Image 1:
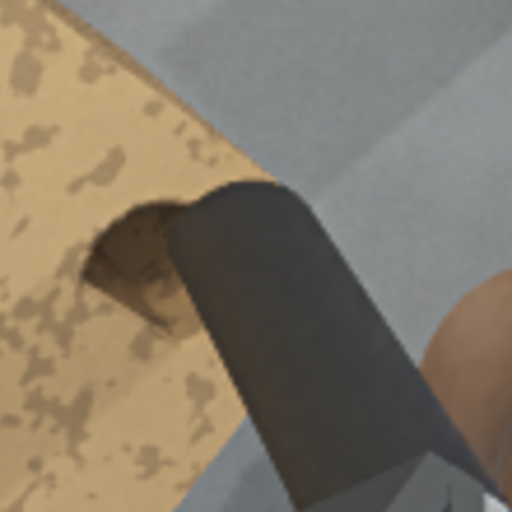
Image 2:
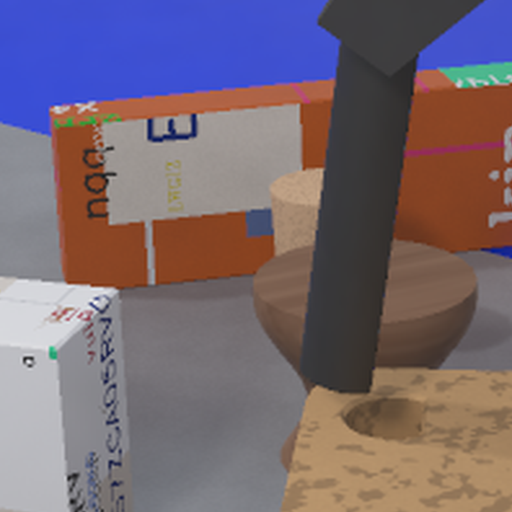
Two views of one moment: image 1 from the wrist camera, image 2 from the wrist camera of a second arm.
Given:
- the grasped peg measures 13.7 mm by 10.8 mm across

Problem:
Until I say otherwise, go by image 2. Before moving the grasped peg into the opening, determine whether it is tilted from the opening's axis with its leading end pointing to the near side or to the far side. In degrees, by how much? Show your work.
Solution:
If it were straight, the grasped peg would be seen about 65° from end-on
It's seen about 64° from end-on
Its back end leans 65 - 64 = 1° to the near side, so its leading end points to the far side
Final answer: Far side, 1 deg
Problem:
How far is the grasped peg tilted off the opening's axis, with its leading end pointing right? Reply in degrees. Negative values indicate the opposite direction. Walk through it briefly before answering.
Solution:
Leading end at (346, 373)
30 mm back along its center line: (372, 179)
If it were straight, that would be at (341, 177)
The difference has a component of 31.0 px right
At about 7.23 px/mm, that's 31.0 / 7.23 = 4.3 mm
Its back end leans asin(4.3 / 30) = 8° that way, so its leading end points left
Final answer: -8
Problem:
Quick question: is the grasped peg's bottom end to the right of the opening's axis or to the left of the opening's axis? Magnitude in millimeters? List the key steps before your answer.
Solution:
Leading end at (346, 373), opening at (393, 414)
Gap along the axis ≈ 5.8 mm
Pushed straight in, it lands at (347, 409)
Its miss has a component of 46.5 px left
Scale that way ≈ 6.94 px/mm
Offset = 46.5 / 6.94 = 6.7 mm
Final answer: Left, 6.7 mm
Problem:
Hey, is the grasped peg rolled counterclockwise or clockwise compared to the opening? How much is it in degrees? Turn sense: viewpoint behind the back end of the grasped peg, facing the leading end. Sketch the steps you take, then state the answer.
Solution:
Across its leading end, its midline runs from (309, 367) to (383, 378)
Matched to the opening, that would run from (309, 367) to (383, 378)
So it's rolled about 0°
Final answer: 0 deg
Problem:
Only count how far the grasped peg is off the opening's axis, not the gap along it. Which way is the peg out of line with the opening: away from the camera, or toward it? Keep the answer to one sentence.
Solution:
It is out of line away from the camera.
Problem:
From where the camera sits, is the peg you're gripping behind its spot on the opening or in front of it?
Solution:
Behind
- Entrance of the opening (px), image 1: (163, 279)
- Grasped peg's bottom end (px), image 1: (243, 249)
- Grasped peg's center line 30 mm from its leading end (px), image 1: (351, 437)
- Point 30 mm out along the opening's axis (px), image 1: (289, 423)
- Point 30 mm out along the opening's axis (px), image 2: (390, 220)
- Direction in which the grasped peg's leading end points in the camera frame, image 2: [-0.08, 0.94, 0.34]
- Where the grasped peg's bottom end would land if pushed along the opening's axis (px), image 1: (221, 226)
